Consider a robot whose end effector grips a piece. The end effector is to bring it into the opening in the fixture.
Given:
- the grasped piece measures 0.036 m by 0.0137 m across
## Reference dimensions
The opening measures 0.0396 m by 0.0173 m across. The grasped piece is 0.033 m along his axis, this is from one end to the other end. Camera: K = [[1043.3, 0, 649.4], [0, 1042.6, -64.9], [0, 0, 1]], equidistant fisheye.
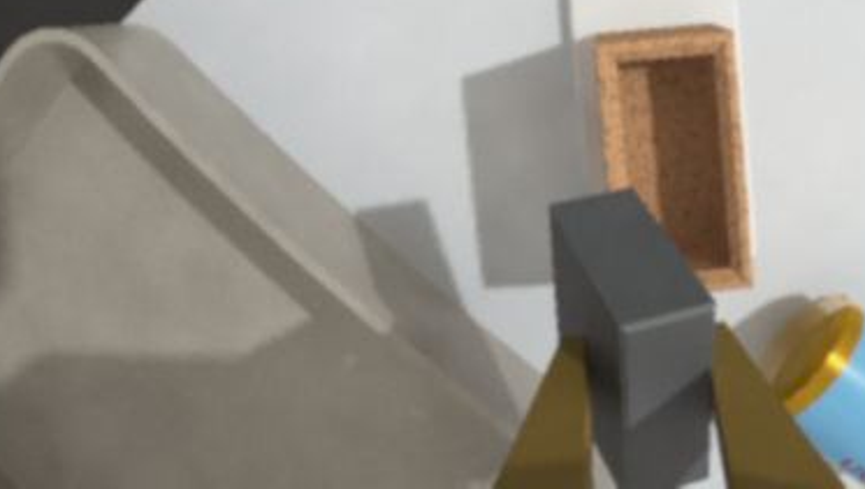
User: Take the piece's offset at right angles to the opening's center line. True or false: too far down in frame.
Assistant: True

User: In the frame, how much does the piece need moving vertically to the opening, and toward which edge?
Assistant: 16 mm, toward the top edge

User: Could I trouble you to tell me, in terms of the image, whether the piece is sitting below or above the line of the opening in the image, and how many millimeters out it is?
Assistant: Below, 16 mm

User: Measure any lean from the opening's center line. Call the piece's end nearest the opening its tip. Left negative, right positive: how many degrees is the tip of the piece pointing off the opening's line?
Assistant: -20°

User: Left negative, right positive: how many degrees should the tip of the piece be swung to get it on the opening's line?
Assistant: 20°

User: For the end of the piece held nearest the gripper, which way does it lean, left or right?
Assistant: right

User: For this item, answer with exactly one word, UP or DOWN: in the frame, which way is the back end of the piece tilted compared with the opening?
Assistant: DOWN

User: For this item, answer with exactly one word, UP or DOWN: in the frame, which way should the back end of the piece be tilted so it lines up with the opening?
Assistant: UP

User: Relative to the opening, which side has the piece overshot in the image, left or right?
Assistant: Left

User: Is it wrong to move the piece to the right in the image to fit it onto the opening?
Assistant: No
